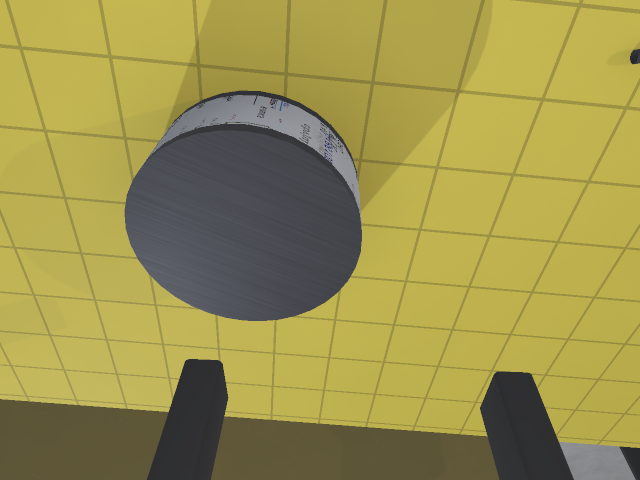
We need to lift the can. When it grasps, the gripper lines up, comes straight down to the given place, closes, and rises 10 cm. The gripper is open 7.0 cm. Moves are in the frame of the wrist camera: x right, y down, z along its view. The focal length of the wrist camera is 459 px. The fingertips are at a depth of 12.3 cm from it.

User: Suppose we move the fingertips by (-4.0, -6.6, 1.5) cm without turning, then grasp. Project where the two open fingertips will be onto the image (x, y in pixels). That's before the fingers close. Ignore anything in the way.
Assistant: (101, 145) and (333, 153)

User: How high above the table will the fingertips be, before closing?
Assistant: 4.1 cm

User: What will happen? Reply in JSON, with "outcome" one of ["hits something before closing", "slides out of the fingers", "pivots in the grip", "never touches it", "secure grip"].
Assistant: {"outcome": "never touches it"}

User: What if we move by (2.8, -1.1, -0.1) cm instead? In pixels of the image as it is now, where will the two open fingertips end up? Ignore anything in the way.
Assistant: (328, 341) and (590, 351)

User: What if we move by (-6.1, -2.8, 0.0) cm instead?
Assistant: (0, 275) and (259, 285)

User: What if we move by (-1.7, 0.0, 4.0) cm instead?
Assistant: (201, 346) and (397, 353)

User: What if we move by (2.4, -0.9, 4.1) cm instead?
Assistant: (316, 320) and (511, 327)

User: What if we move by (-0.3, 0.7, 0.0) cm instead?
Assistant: (213, 404) and (473, 414)

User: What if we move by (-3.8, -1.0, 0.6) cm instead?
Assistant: (96, 338) and (345, 348)

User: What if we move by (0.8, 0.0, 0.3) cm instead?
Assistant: (259, 376) and (512, 386)
